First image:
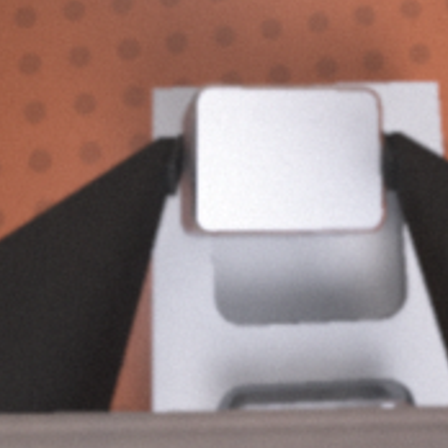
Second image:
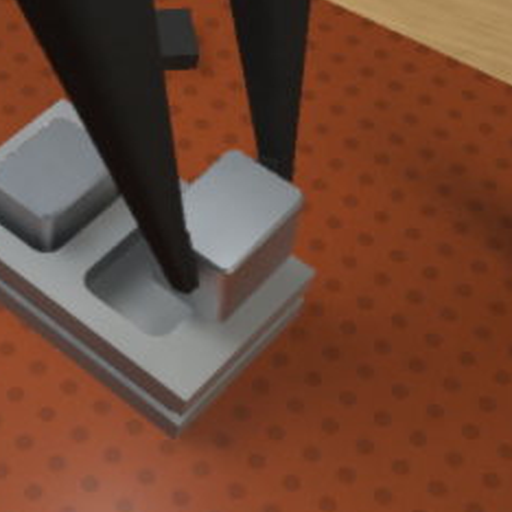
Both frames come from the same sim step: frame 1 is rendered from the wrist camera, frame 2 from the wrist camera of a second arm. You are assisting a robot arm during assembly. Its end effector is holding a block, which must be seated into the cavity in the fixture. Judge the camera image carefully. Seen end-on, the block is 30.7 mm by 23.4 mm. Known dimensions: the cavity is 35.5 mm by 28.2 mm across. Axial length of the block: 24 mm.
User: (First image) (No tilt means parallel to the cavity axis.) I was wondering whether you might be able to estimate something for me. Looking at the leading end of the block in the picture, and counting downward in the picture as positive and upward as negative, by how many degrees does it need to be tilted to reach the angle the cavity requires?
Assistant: +2°
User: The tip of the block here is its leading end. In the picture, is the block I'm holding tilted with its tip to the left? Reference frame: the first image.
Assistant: Yes
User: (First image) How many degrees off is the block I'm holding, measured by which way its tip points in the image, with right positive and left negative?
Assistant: -6°
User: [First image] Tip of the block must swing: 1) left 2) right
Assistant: 2
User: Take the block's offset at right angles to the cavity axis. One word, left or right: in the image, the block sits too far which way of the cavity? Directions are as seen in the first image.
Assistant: left
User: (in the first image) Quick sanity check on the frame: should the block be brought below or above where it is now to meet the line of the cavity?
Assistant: Below
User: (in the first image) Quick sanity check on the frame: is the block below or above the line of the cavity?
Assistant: Above
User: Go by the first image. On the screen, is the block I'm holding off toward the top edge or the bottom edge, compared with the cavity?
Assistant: top
